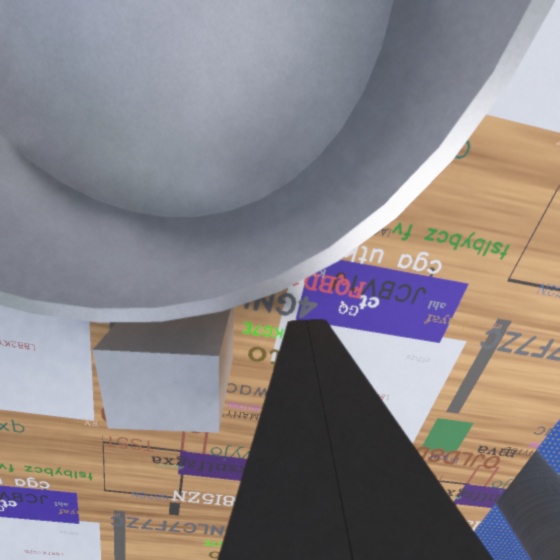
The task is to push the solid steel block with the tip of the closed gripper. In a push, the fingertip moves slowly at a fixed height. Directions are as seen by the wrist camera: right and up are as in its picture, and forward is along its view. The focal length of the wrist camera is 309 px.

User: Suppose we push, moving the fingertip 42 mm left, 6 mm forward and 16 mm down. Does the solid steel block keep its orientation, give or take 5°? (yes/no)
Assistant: no

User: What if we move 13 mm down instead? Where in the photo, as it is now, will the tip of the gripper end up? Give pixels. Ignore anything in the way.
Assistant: (306, 359)
